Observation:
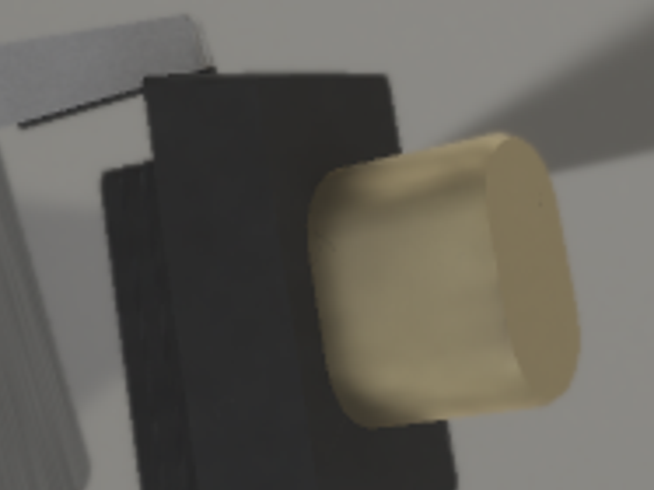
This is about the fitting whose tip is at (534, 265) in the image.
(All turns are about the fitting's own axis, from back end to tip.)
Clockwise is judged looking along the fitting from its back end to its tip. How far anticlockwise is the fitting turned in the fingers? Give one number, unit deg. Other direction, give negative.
10

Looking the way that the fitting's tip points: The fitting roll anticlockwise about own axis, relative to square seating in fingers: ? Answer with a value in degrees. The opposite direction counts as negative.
10

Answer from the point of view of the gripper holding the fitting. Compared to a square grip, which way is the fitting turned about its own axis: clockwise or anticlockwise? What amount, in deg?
anticlockwise, 10°
